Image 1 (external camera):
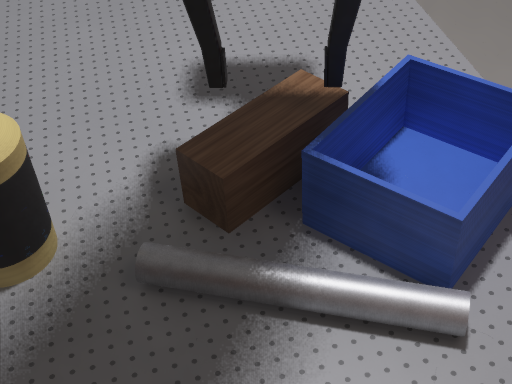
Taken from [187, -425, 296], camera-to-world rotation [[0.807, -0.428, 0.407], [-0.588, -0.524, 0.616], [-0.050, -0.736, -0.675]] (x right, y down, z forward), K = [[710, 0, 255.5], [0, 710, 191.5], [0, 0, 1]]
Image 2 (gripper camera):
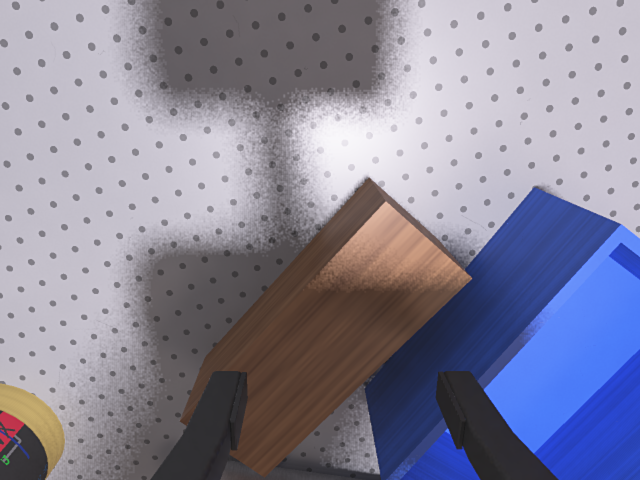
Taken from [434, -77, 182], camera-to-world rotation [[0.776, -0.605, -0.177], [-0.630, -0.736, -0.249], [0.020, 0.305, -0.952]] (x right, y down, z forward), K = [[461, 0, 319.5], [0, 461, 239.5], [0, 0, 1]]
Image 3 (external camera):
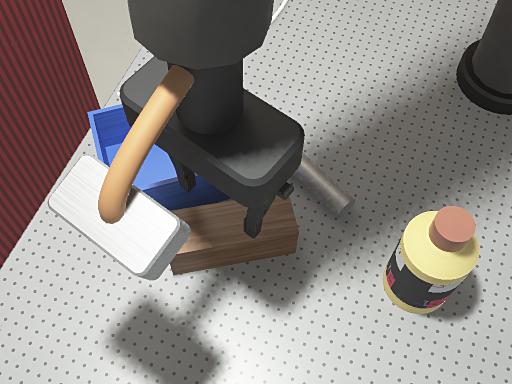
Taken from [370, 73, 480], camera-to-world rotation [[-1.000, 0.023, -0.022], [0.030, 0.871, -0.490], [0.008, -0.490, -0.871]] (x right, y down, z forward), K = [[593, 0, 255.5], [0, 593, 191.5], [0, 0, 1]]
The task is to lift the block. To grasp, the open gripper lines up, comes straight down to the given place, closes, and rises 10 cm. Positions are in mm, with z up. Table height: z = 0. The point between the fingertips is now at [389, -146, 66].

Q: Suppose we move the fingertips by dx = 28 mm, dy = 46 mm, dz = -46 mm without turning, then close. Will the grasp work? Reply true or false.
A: false
